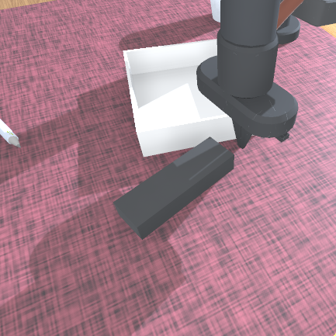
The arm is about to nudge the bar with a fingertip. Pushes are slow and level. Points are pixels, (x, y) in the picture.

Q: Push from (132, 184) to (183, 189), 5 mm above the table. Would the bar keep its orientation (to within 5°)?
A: No.
